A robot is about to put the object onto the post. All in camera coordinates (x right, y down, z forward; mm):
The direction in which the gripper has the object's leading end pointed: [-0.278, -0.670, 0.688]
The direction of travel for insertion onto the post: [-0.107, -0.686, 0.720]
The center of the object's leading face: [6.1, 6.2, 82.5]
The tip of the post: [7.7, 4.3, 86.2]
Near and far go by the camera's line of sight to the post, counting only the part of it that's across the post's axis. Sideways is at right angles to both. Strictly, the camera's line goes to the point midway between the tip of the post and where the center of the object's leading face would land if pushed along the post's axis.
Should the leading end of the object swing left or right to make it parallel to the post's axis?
Right
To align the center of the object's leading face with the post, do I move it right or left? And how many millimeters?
2 mm right
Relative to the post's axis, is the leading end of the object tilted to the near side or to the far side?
Near side
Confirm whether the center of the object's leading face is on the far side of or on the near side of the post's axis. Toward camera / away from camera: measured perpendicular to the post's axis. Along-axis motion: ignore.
Near side
